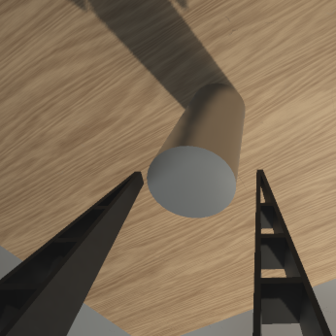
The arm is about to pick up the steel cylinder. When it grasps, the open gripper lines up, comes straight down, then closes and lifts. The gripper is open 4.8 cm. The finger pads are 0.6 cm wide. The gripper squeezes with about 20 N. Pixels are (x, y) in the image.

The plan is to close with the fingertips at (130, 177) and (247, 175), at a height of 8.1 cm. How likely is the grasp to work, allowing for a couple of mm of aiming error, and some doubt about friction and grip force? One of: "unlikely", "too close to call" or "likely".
likely
